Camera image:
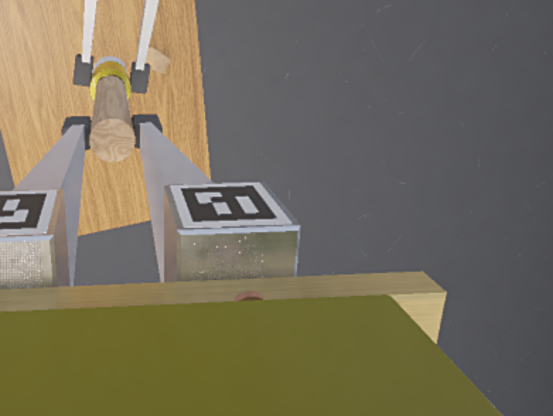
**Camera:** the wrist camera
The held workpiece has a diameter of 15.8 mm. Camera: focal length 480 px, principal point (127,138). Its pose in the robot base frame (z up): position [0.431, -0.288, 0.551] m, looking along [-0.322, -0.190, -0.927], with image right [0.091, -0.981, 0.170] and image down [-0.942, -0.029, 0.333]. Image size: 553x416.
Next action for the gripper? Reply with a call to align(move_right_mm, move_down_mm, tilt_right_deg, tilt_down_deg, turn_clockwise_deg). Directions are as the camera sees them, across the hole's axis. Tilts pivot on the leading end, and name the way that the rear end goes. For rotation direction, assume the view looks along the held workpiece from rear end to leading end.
align(0.0, 0.0, 0, 0, 0)

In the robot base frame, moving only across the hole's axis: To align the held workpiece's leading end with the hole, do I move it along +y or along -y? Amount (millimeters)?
0.0 mm

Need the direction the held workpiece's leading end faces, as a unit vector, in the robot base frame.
[-0.04, -0.13, -0.99]

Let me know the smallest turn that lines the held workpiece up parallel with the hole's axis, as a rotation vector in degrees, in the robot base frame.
[0, 0, 0]

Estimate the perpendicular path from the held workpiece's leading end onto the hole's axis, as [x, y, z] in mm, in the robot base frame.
[0.0, 0.0, 0.0]

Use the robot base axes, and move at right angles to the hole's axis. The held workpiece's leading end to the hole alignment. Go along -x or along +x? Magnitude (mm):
0.0 mm
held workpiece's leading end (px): (110,90)
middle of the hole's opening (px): (110,89)
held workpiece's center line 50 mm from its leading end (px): (111,114)
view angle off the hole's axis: 11°
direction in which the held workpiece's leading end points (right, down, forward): [-0.04, -0.29, 0.96]
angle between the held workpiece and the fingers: 0°

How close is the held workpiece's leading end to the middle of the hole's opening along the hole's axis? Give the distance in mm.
Unclear from nearly end-on: about 0 to 12 mm. A look from the side would settle it.
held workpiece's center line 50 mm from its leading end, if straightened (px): (111,114)
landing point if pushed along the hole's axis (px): (110,89)
